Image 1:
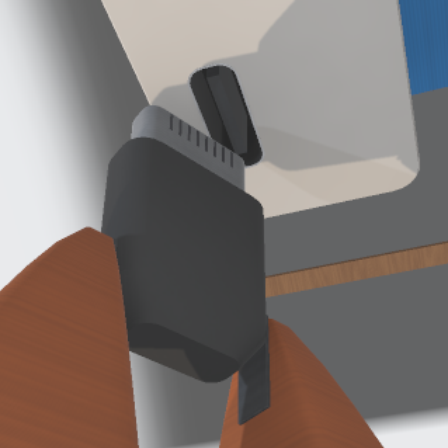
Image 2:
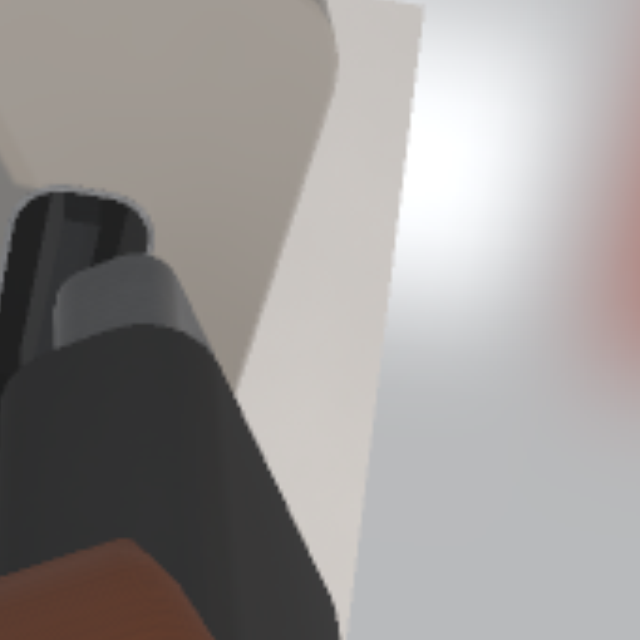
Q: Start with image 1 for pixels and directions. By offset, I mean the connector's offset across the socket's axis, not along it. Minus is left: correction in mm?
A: 6.1 mm
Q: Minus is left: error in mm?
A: -6.1 mm
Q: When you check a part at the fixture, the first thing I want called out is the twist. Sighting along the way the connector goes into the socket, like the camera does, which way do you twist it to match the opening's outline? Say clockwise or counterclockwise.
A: clockwise
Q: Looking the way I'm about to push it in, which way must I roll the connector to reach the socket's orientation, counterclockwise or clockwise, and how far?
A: Clockwise, 35°.
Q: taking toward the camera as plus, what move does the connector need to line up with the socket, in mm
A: +2.4 mm
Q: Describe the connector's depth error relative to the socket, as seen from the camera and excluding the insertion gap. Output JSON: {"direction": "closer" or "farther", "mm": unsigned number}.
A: {"direction": "farther", "mm": 2.4}
